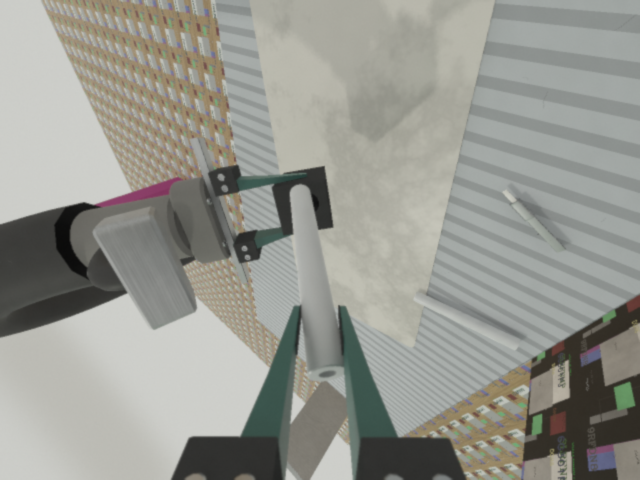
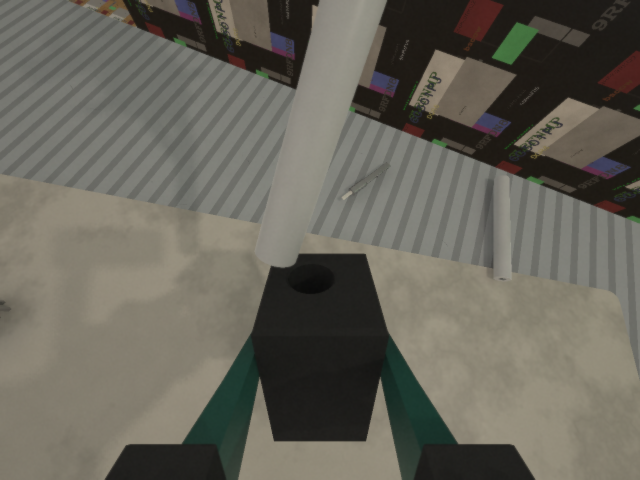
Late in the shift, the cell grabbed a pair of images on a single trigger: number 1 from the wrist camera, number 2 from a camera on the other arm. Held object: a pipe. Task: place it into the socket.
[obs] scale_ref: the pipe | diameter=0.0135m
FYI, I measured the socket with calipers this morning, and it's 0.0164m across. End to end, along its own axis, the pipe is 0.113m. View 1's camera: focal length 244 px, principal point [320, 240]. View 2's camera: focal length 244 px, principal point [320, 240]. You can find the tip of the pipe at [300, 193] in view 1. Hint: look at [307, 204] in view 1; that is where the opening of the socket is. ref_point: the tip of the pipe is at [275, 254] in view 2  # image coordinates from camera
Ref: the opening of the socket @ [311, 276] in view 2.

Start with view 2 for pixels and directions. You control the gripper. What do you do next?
Tilt the pipe's back end 20° left and 3° to the near side, pivoting on its tip. Move the pipe 1.13 cm right and 0.13 cm to the far side. Then slide it straight in.
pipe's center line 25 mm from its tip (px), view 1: [303, 215]
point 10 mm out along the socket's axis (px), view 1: [307, 208]
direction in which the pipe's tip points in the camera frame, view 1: [-0.14, -0.67, 0.73]
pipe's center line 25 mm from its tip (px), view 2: [298, 180]
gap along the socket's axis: 1.09 cm
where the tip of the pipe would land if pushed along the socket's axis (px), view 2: [278, 281]
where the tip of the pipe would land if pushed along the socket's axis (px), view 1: [301, 189]

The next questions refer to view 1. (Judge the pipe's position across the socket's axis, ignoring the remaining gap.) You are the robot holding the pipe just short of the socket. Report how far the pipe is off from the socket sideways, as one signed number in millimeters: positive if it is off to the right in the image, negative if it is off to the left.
-4.5 mm

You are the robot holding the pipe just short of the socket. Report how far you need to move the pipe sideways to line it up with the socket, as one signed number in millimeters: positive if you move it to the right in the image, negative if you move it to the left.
+4.5 mm
